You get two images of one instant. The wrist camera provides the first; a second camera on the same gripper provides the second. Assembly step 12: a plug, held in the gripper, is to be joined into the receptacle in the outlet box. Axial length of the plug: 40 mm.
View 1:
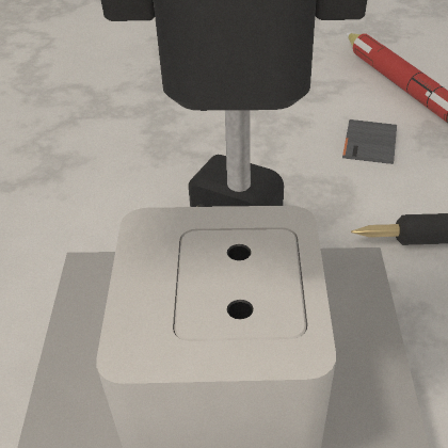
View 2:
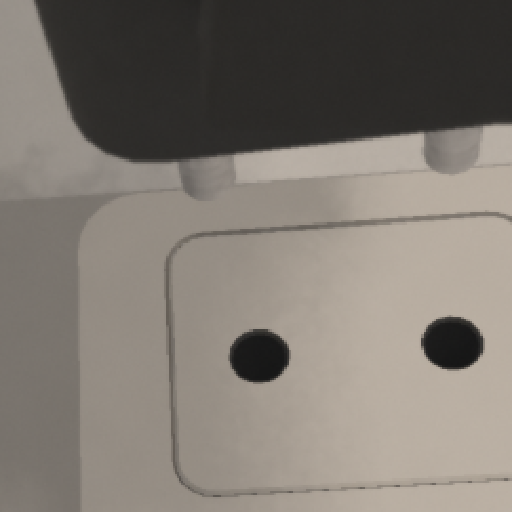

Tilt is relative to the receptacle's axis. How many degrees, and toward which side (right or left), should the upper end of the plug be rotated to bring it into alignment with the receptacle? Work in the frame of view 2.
4° to the right
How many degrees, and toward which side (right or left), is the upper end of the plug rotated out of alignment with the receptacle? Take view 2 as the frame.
4° to the left
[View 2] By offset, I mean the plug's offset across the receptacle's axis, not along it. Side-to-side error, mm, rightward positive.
-3.6 mm
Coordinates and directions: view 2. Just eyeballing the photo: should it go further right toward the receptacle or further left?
It should go further right.
